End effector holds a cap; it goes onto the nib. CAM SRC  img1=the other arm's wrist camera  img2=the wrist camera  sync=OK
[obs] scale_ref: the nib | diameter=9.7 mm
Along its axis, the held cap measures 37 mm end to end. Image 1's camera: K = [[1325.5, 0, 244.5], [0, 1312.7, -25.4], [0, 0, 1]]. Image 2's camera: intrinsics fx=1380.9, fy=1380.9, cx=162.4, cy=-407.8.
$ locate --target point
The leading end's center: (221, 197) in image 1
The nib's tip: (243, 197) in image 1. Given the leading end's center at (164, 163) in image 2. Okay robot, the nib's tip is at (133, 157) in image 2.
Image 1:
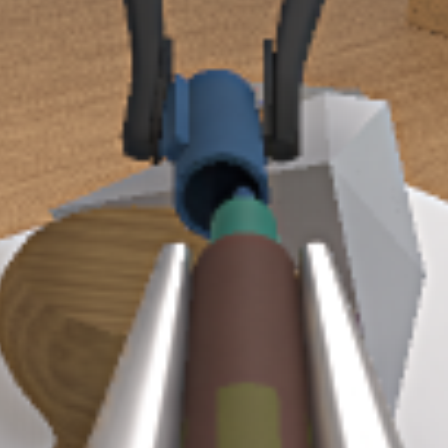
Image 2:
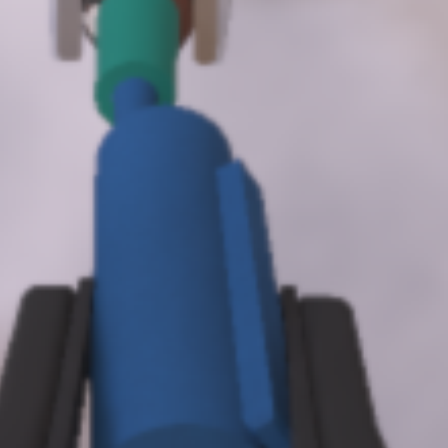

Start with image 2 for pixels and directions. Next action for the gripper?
Tilt the cap's back end 2° to the left, pivoting on its leading end. Move the cap 3.1 mm to the left. Then push it straight on.
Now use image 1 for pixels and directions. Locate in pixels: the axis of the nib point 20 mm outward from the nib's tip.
(242, 144)
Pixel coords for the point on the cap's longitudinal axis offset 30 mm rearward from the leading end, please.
(217, 122)
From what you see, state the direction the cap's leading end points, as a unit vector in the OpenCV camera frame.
[0.04, 0.25, -0.97]
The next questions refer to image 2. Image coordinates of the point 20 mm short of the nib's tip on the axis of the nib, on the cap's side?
(127, 311)
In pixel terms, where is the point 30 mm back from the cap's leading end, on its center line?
(177, 416)
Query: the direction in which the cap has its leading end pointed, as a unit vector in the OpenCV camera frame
[-0.03, -0.25, 0.97]
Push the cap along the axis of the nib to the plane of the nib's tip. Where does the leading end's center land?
(164, 160)
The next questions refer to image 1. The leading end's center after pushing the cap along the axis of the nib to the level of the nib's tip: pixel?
(221, 198)
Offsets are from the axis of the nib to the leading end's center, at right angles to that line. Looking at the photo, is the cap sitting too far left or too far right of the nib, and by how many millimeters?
Too far left, 3.0 mm
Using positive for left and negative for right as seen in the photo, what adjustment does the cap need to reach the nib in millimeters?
-3.0 mm
